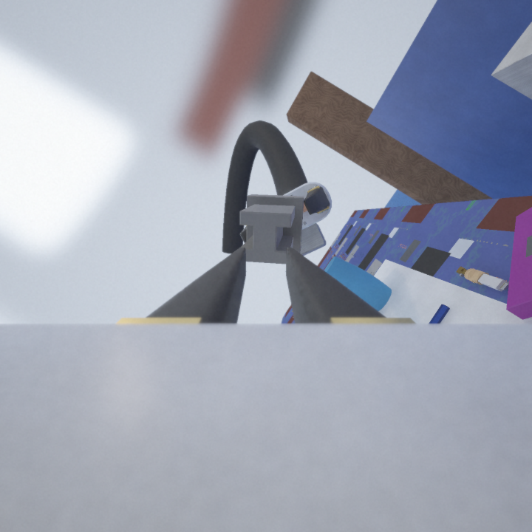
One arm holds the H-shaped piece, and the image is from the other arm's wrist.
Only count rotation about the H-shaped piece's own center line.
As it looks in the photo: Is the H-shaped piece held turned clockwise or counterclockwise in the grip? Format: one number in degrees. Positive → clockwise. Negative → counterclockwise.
+30
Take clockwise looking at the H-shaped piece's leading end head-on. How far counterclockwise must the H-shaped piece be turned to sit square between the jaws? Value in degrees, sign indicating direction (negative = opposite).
+30
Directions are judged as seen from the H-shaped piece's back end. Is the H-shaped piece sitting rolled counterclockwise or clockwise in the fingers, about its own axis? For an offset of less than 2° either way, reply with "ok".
Counterclockwise
